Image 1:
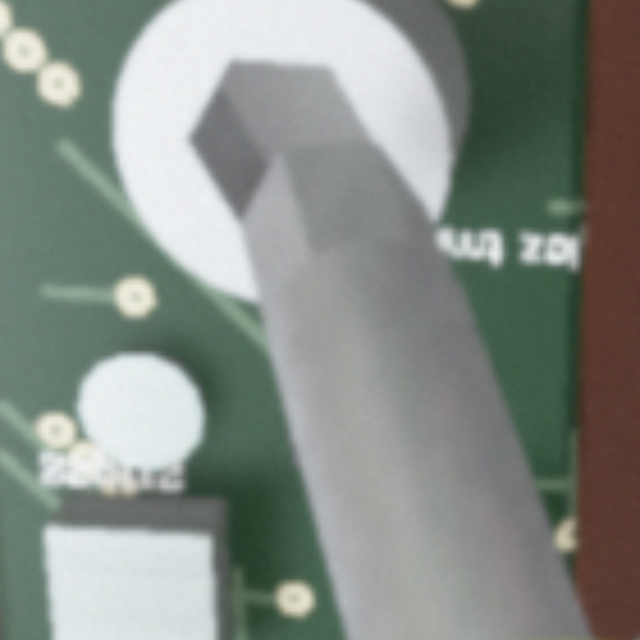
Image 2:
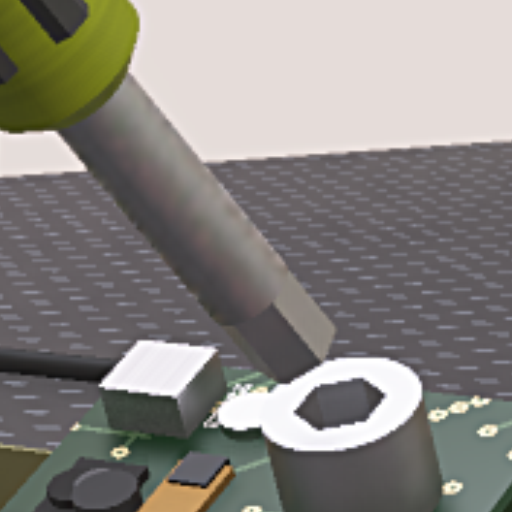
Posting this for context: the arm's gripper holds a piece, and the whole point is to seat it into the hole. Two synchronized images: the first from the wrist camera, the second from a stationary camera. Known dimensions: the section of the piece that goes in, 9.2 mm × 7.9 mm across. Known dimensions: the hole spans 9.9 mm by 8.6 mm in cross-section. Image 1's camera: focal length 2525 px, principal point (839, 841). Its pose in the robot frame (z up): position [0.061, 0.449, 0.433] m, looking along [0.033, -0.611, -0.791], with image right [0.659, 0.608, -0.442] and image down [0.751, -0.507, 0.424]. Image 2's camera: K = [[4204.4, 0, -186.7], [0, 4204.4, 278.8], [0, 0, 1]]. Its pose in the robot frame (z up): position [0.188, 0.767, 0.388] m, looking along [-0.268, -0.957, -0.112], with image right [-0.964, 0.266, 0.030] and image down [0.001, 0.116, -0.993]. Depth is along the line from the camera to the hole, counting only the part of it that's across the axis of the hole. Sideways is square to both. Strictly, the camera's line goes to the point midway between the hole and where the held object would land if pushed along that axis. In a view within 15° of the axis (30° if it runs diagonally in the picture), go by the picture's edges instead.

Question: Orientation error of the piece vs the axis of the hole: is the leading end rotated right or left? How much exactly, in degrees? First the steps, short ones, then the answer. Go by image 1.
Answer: Leading end at (332, 212)
20 mm back along its center line: (410, 455)
If it were straight, that would be at (271, 354)
The difference has a component of 171.4 px right
At about 24.34 px/mm, that's 171.4 / 24.34 = 7.0 mm
Its back end leans asin(7.0 / 20) = 20° that way, so its leading end points left
Answer: left, 20 degrees
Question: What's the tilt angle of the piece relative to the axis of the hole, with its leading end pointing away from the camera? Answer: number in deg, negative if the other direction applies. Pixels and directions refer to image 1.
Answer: -6
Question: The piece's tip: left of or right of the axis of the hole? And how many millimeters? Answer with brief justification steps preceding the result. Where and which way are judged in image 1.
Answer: Leading end at (332, 212), hole at (283, 146)
Gap along the axis ≈ 8.4 mm
Pushed straight in, it lands at (353, 164)
Its miss has a component of 71.2 px right
Scale that way ≈ 20.47 px/mm
Offset = 71.2 / 20.47 = 3.5 mm
Answer: right, 3.5 mm
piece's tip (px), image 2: (301, 354)
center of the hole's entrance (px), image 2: (339, 403)
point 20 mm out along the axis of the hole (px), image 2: (299, 239)
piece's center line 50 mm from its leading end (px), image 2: (24, 18)
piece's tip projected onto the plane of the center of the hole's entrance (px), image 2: (318, 422)
